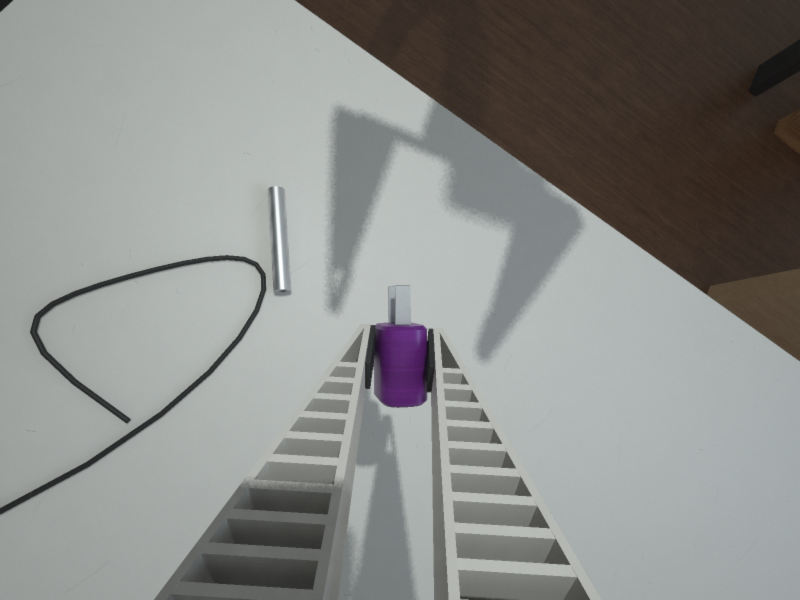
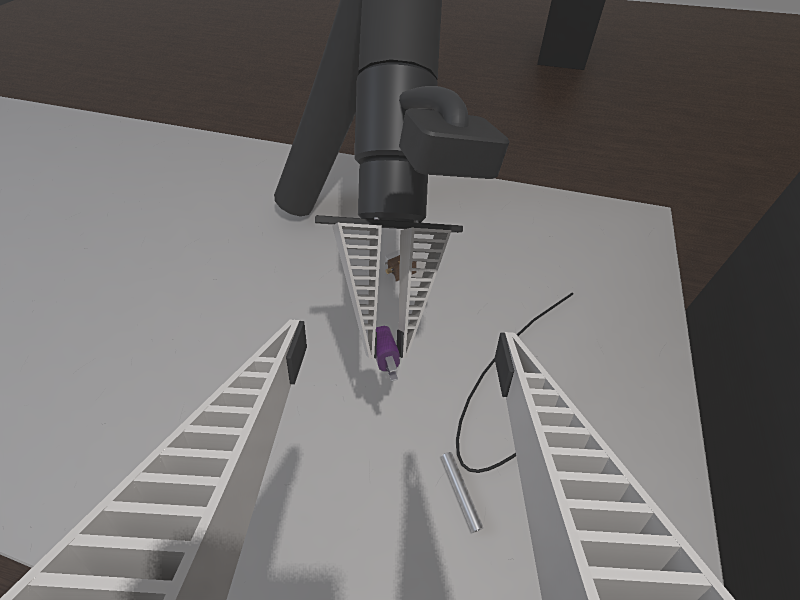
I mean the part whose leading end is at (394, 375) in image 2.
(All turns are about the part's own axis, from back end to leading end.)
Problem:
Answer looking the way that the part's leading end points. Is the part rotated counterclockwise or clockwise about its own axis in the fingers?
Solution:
Clockwise
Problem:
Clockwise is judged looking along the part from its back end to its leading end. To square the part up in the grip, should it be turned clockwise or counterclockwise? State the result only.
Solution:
Counterclockwise
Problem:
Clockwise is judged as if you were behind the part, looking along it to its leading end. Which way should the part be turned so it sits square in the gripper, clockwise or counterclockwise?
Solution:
Counterclockwise
